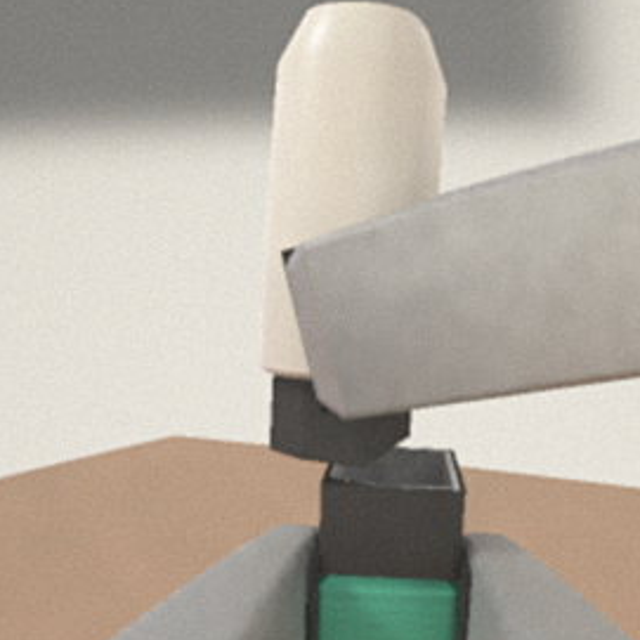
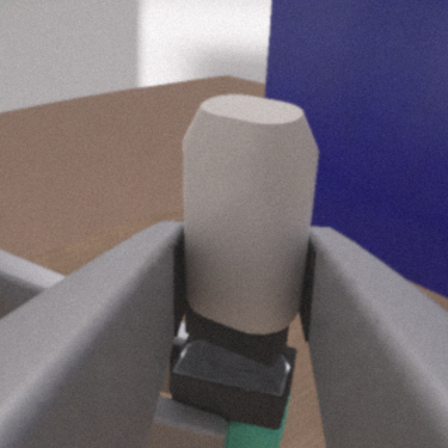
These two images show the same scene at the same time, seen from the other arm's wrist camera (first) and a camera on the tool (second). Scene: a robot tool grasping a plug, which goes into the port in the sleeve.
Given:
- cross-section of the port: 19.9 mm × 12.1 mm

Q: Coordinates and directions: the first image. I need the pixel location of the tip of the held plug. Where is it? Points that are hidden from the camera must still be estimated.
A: (340,446)
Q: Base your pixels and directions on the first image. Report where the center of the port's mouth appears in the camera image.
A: (394,465)
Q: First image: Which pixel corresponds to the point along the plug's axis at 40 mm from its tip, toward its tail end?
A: (365,80)
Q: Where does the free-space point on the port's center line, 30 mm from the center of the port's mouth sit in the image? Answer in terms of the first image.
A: (406,190)
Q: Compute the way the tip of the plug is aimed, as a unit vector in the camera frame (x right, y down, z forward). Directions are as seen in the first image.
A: [-0.07, 0.96, 0.27]
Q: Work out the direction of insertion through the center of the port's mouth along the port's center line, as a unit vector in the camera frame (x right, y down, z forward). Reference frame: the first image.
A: [-0.04, 0.96, 0.27]
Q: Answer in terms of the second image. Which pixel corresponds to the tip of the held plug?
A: (240,333)
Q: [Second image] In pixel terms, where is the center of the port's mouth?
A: (235,361)
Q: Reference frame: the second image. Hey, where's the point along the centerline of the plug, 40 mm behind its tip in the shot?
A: (249,146)
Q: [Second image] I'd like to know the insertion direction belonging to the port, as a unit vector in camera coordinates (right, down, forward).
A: [-0.04, 0.88, 0.48]
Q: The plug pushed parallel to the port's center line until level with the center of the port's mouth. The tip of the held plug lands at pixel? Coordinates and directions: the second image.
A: (240,341)
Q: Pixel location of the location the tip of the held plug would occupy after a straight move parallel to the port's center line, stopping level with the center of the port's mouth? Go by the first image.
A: (339,463)
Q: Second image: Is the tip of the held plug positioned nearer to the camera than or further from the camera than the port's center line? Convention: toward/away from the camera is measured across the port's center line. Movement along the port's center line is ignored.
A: further
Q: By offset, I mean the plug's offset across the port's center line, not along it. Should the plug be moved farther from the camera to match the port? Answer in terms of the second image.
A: No
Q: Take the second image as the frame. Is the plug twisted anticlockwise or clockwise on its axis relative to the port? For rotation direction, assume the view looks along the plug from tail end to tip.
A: clockwise
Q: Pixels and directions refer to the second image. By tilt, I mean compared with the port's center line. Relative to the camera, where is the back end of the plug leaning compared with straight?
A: Toward the camera
